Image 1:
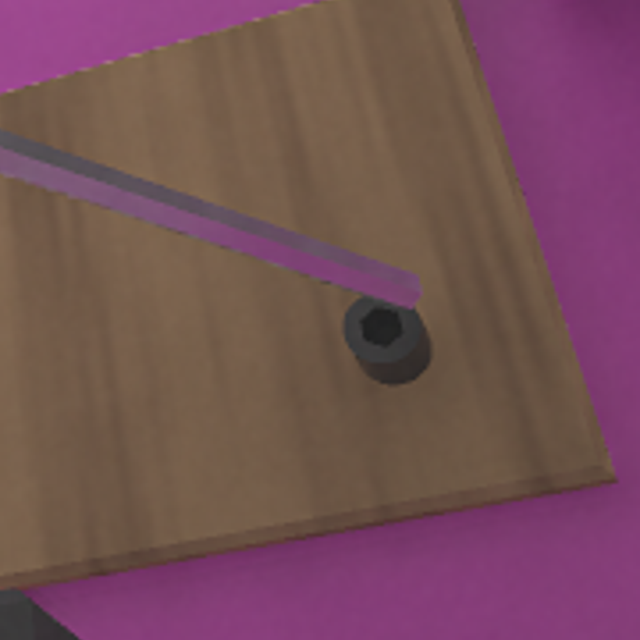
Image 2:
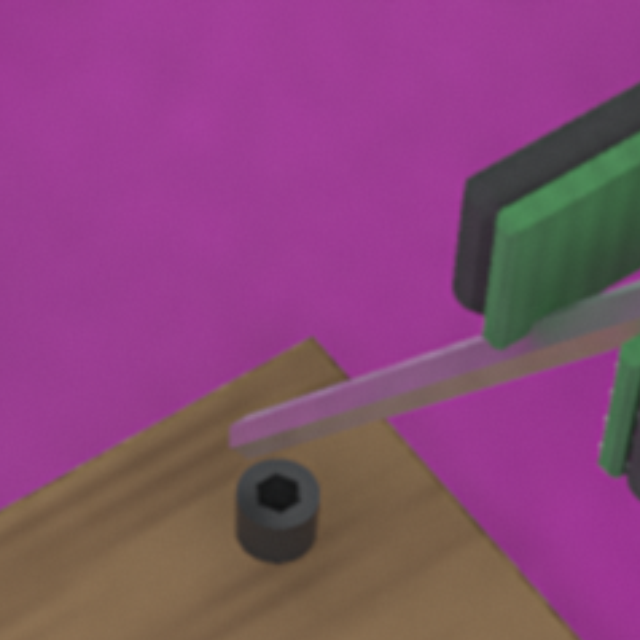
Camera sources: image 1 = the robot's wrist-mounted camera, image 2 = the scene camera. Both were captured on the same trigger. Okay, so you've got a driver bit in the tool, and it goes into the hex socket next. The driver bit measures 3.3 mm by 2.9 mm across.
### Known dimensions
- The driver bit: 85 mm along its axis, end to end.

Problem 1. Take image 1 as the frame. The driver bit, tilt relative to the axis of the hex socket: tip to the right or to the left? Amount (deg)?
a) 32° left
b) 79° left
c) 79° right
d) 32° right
d
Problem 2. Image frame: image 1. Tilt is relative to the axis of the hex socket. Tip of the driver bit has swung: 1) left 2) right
2
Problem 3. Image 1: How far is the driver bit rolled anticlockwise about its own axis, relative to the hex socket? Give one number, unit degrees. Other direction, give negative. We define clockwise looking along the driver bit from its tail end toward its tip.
0
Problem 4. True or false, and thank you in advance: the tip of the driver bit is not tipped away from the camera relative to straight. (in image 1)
True
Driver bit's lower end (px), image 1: [409, 291]
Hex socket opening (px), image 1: [381, 326]
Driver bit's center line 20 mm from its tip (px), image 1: [221, 227]
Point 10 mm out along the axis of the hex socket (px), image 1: [354, 277]
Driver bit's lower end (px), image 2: [247, 437]
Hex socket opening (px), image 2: [278, 493]
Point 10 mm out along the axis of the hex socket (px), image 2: [282, 415]
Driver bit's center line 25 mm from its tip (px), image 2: [362, 400]
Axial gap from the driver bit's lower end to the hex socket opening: 3.9 mm
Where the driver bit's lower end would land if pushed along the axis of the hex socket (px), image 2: [246, 467]
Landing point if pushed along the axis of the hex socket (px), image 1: [418, 311]
